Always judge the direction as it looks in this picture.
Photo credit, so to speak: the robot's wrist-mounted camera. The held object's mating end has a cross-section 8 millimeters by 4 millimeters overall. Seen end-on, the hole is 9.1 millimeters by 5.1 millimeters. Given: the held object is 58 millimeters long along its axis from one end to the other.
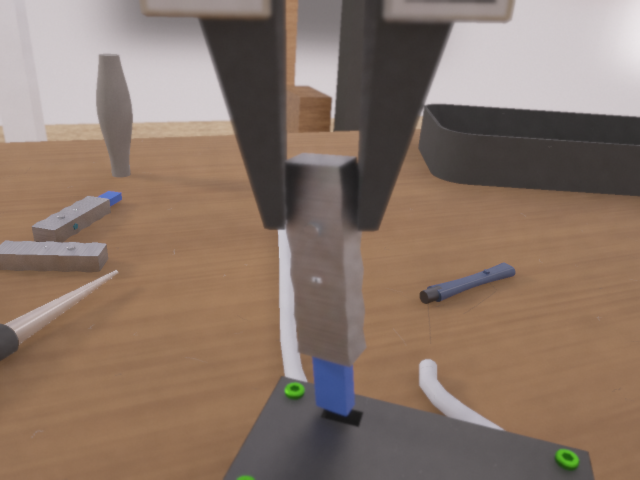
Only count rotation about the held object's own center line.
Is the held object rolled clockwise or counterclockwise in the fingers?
Clockwise
